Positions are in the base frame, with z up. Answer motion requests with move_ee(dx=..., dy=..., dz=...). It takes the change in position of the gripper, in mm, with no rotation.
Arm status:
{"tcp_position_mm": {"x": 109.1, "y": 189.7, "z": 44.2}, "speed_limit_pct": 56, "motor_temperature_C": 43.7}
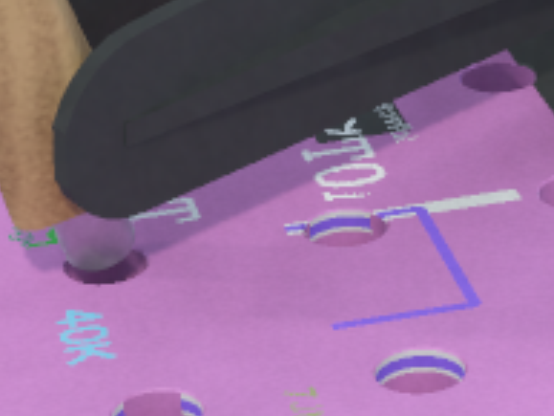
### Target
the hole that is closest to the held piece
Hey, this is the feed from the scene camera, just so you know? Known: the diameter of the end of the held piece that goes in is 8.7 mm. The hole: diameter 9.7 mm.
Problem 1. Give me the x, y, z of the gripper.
{"x": 109.1, "y": 189.7, "z": 44.2}
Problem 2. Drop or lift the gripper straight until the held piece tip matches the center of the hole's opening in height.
move_ee(dx=0.0, dy=0.0, dz=-2.0)
